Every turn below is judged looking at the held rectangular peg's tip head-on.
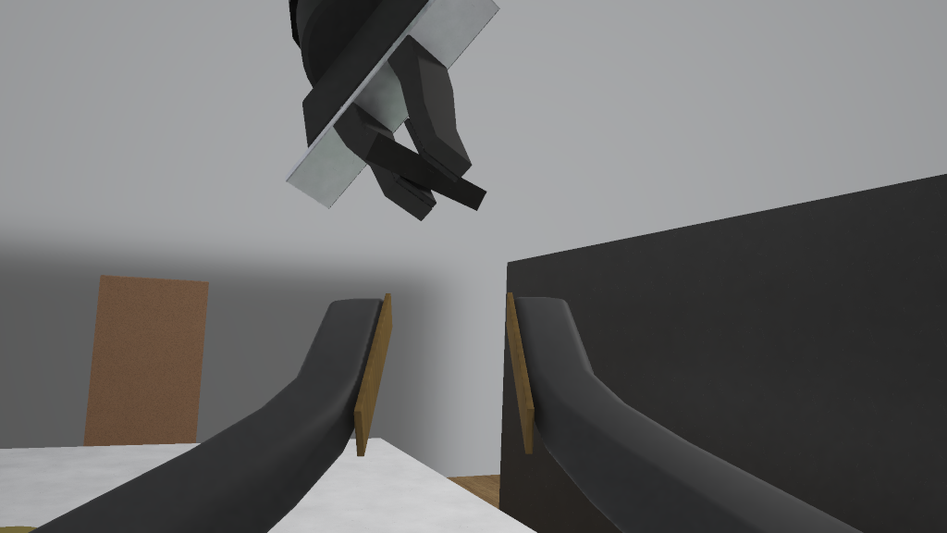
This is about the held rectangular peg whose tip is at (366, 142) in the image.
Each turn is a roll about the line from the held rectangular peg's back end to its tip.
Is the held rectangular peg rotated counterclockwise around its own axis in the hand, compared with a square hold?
yes

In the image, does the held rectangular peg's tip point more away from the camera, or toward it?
toward
